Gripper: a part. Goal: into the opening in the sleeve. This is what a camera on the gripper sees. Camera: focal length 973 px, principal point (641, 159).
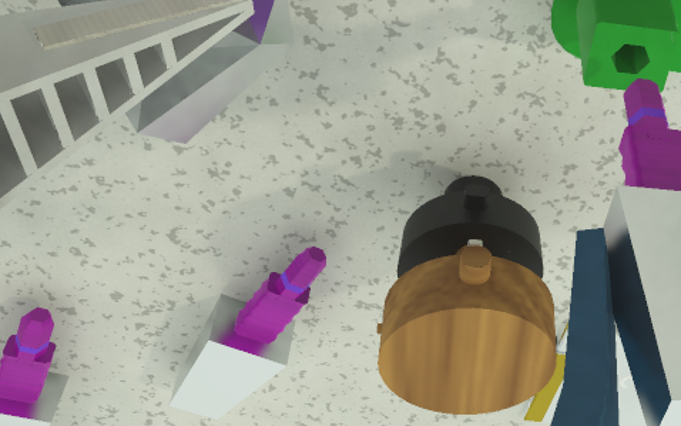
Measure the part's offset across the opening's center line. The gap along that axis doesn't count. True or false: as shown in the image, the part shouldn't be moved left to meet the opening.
False

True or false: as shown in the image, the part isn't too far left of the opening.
True

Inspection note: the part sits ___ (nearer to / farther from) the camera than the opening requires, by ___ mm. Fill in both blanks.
Nearer to, 0.7 mm
